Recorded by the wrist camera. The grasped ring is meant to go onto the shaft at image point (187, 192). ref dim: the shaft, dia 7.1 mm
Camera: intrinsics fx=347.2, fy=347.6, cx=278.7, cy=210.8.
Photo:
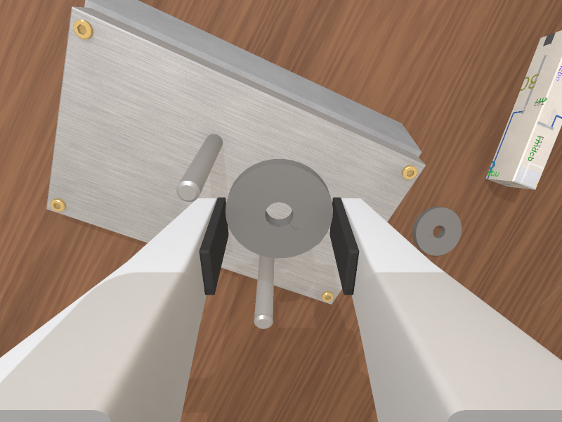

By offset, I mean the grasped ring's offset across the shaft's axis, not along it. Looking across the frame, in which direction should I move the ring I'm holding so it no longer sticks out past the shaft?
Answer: To the left.
